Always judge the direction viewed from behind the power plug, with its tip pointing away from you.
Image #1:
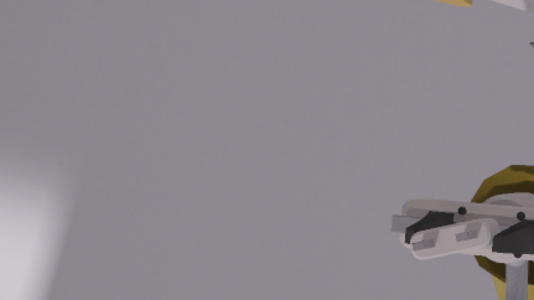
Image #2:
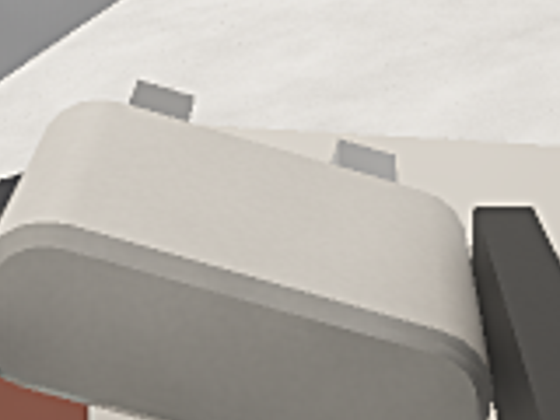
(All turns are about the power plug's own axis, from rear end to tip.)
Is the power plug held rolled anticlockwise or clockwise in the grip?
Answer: clockwise

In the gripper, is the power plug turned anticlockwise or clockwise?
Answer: clockwise
